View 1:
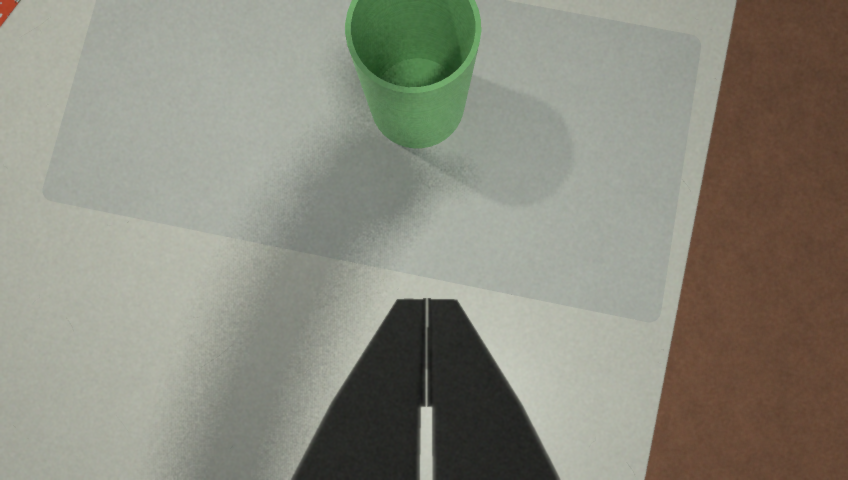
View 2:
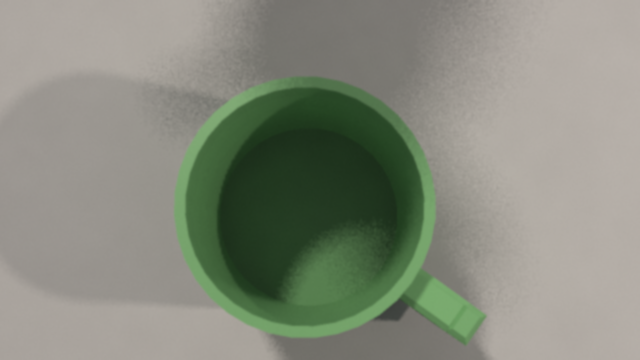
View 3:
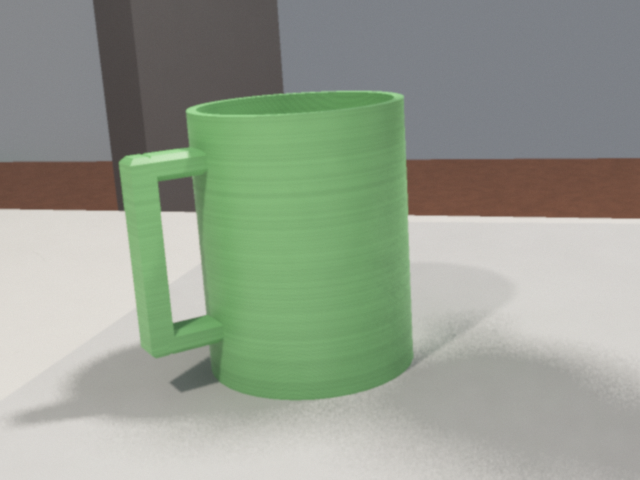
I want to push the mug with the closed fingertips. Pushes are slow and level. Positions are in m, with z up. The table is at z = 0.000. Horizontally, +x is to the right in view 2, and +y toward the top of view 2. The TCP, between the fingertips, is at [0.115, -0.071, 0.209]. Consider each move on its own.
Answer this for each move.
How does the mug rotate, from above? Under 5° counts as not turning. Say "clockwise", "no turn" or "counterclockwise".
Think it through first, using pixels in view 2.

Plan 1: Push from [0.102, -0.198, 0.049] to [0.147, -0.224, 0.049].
Center of mass: [320, 222]
Path: [117, 163] to [238, 235]
Looking along the push, its line passes 0.020 m right of the center of mass.
Pushing on the right turns it counterclockwise.
Answer: counterclockwise

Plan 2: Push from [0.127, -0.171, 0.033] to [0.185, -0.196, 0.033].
Center of mass: [320, 222]
Path: [192, 100] to [339, 162]
Looking along the push, its line passes 0.025 m left of the center of mass.
Pushing on the left turns it clockwise.
Answer: clockwise

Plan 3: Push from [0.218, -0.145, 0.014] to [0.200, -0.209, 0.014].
Center of mass: [320, 222]
Path: [418, 46] to [376, 198]
Looking along the push, its line passes 0.019 m left of the center of mass.
Pushing on the left turns it clockwise.
Answer: clockwise
